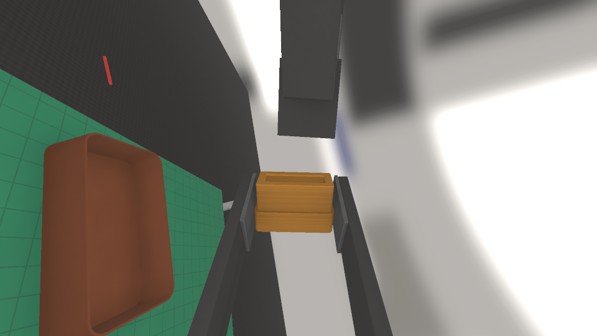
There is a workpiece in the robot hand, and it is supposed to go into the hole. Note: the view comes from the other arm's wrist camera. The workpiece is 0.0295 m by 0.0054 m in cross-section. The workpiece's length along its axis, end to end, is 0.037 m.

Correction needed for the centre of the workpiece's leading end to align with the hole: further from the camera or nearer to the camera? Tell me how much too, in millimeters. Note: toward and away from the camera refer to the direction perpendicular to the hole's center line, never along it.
6 mm nearer

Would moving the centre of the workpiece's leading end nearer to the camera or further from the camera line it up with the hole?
nearer

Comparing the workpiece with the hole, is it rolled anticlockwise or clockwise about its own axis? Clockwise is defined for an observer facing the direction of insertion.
clockwise

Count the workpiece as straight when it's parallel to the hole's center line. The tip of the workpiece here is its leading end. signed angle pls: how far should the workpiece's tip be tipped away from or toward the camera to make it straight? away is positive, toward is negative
+11.8°

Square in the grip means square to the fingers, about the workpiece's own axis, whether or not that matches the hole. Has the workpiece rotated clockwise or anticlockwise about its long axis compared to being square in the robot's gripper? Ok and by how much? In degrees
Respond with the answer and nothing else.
4.8° anticlockwise

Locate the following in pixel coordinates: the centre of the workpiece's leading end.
[306, 136]

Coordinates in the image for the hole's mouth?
[295, 178]

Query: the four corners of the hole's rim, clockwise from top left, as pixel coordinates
[266, 174], [323, 175], [325, 182], [265, 180]

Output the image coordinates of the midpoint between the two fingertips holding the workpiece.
[310, 93]

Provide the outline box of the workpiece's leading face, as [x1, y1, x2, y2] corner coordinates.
[277, 134, 334, 138]

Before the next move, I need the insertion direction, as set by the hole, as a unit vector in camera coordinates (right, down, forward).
[-0.03, 0.91, 0.42]

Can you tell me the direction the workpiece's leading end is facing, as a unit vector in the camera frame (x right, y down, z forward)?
[-0.05, 0.97, 0.22]

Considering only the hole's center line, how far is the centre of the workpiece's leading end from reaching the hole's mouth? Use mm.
22 mm

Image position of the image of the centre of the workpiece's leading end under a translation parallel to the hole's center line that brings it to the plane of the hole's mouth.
[304, 173]
